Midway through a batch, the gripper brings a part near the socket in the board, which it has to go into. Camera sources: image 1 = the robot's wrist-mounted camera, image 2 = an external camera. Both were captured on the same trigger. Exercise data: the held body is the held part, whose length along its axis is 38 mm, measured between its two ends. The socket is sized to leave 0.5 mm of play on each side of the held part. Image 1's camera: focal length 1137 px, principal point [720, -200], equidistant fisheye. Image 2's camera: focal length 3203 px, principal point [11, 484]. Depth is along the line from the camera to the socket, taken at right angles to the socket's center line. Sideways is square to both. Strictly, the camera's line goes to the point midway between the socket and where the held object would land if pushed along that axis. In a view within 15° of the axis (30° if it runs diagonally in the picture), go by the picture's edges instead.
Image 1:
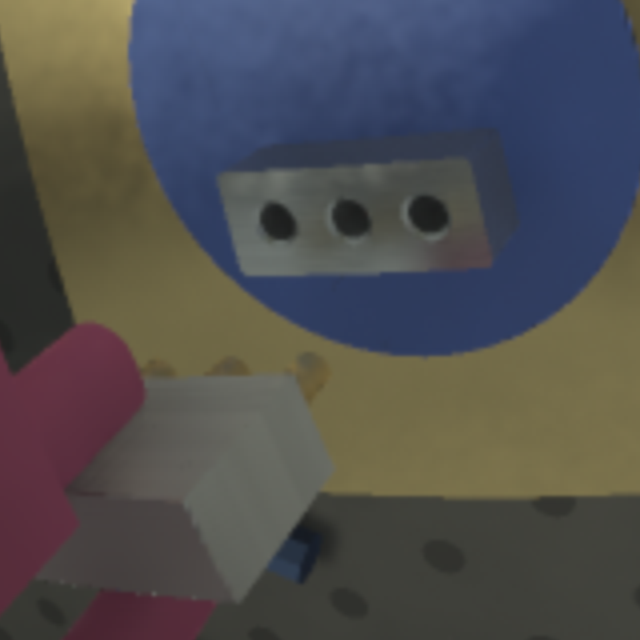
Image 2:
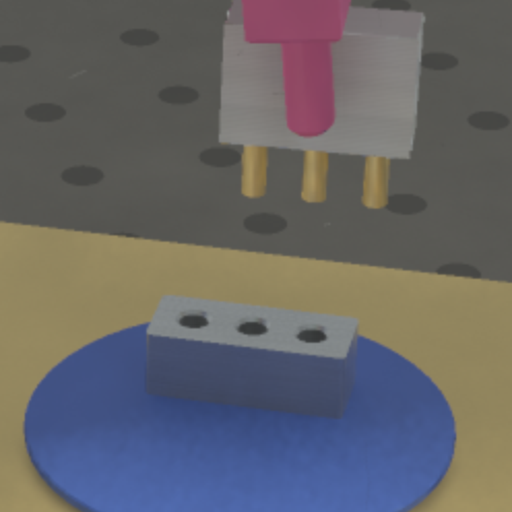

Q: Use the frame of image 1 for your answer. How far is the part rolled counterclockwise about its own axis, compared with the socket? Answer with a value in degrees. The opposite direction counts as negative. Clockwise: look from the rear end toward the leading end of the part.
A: 4
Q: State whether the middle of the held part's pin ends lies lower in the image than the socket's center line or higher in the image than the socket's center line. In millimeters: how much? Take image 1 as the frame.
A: lower, 4.4 mm
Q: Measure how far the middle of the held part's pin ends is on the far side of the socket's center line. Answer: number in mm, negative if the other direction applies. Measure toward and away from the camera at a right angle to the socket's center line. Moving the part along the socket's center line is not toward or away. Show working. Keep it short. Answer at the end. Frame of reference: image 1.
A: Image 1: leading end at [235, 371], socket at [348, 221]
Image 2: leading end at [313, 197], socket at [252, 326]
Let g be the gap along the axis, d the offset away from image 1's camera, and s the offset downward in image 1
s ≈ 4.4 mm
In image 1 it looks 24.9 mm out along the axis: 0.54 g + 0.84 d - 0.02 s = 24.9
In image 2 it looks 25.7 mm out along the axis: 0.86 g + 0.21 d + 0.47 s = 25.7
Solving: g = 24.0 mm, d = 14.3 mm
Answer: 14.3
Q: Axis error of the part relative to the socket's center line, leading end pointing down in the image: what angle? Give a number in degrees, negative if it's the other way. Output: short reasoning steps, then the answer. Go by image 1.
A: Leading end at [235, 371]
30 mm back along its center line: [111, 499]
If it were straight, that would be at [109, 491]
The difference has a component of 6.8 px down in the image
At about 9.54 px/mm, that's 6.8 / 9.54 = 0.7 mm
Its rear end leans asin(0.7 / 30) = 1° that way, so its leading end points up in the image
Answer: -1
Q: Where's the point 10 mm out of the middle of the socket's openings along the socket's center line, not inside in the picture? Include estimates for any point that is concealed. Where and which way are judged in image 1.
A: [318, 247]
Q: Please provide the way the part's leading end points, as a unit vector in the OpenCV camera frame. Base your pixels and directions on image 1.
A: [0.10, -0.05, 0.99]
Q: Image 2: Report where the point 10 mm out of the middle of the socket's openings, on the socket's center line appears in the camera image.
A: [254, 282]
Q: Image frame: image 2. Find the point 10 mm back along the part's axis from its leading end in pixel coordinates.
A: [316, 151]
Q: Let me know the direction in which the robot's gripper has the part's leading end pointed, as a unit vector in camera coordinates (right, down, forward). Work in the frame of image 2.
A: [-0.01, 0.85, 0.53]
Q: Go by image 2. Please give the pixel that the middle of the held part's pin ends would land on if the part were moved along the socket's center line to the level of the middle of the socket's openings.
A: [309, 302]
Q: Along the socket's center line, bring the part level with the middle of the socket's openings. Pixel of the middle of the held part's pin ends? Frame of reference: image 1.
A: [311, 297]
